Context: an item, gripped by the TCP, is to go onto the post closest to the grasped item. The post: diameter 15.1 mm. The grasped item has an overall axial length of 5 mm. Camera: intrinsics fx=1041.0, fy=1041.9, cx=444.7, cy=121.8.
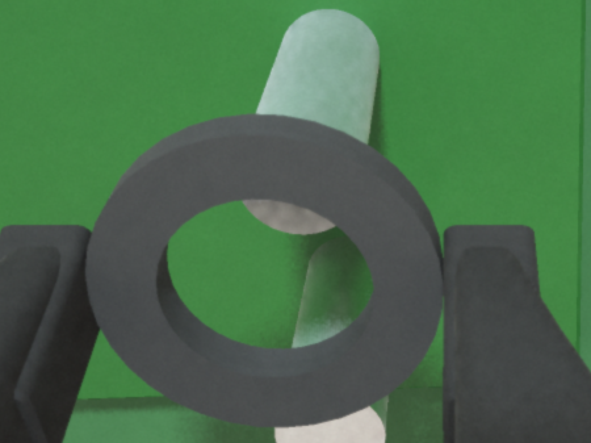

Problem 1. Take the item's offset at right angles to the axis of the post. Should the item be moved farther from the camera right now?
No
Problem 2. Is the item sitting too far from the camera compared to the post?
Yes
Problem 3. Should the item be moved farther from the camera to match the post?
No
